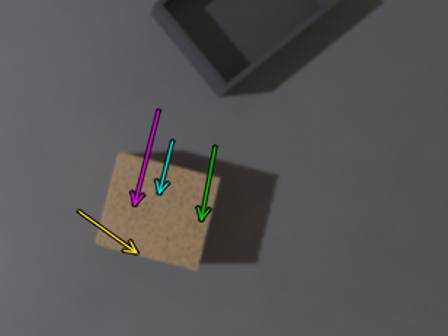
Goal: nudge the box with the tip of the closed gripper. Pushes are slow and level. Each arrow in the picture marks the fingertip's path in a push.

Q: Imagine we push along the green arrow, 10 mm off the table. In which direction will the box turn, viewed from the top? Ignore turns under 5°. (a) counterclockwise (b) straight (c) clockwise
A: c
